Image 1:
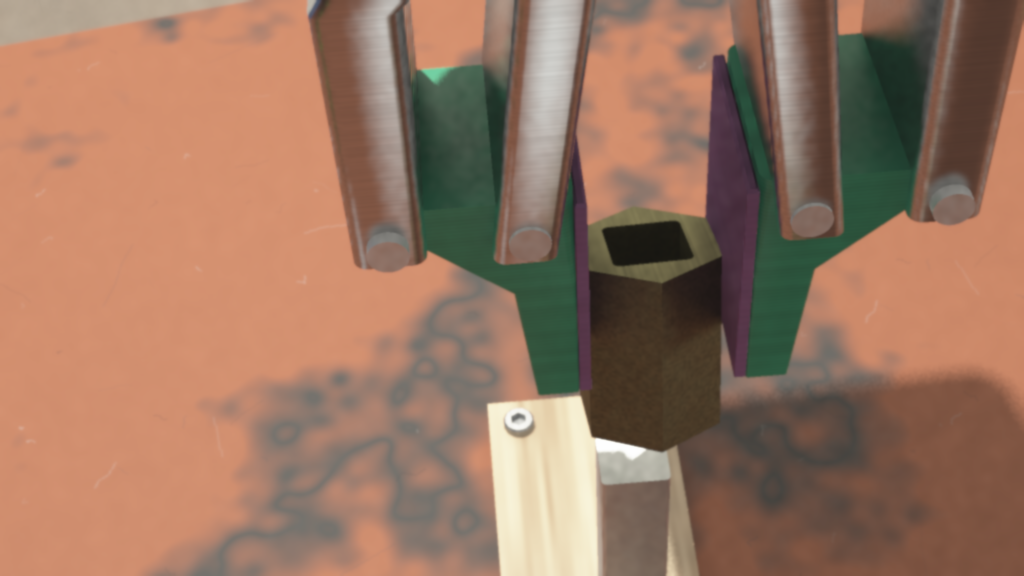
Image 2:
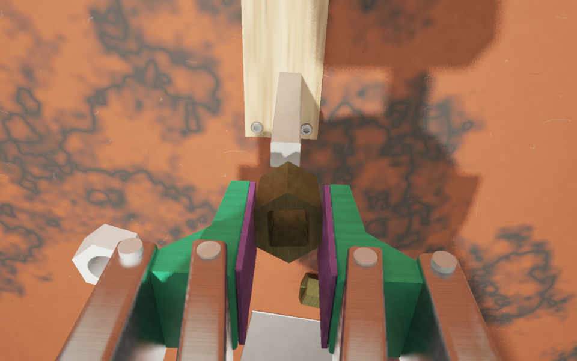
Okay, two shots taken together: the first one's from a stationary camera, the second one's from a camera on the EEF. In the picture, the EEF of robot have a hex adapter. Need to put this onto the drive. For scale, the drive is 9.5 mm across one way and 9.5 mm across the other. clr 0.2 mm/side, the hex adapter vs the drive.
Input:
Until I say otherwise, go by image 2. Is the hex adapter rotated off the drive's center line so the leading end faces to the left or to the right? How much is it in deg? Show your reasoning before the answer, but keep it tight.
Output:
Leading end at (288, 191)
20 mm back along its center line: (288, 219)
If it were straight, that would be at (286, 237)
The difference has a component of 0.7 px to the right
At about 3.86 px/mm, that's 0.7 / 3.86 = 0.2 mm
Its back end leans asin(0.2 / 20) = 1° that way, so its leading end points to the left
Final answer: left, 1 deg
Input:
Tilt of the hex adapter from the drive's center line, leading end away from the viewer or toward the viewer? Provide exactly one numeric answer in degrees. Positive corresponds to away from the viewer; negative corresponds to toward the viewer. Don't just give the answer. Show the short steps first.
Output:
If it were straight, the hex adapter would be seen about 37° from end-on
It's seen about 21° from end-on
Its back end leans 37 - 21 = 16° toward the viewer, so its leading end points away from the viewer
Final answer: 16
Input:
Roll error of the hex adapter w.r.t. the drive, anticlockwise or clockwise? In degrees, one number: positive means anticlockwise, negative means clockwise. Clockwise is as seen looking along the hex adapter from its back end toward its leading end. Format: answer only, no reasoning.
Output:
3
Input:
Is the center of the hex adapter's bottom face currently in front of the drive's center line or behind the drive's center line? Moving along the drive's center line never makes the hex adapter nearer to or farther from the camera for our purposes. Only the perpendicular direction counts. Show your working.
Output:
Image 2: leading end at (288, 191), drive at (285, 155)
Image 1: leading end at (648, 410), drive at (632, 454)
Let g be the gap along the axis, d the offset away from image 2's camera, and s the offset to the right in image 2
s ≈ 1.7 mm
In image 2 it looks 10.8 mm out along the axis: 0.54 g + 0.84 d - 0.01 s = 10.8
In image 1 it looks 5.7 mm out along the axis: 0.6 g - 0.8 d + 0.09 s = 5.7
Solving: g = 14.2 mm, d = 3.7 mm
Final answer: behind
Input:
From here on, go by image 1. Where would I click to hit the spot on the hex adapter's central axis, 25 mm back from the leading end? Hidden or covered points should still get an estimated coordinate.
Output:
(647, 243)
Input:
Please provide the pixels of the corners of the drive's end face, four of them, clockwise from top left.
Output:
(594, 430), (662, 424), (671, 479), (601, 485)
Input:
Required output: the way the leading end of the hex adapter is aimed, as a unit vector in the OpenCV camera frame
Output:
[0.05, 0.85, 0.52]
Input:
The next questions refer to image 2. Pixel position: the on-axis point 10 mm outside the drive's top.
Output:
(284, 172)
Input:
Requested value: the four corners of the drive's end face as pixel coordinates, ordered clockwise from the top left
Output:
(270, 141), (300, 143), (299, 168), (270, 166)
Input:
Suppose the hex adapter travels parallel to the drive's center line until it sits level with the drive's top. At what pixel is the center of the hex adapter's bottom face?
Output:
(289, 165)
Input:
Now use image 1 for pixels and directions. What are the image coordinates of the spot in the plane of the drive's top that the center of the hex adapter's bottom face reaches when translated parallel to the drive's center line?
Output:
(647, 475)
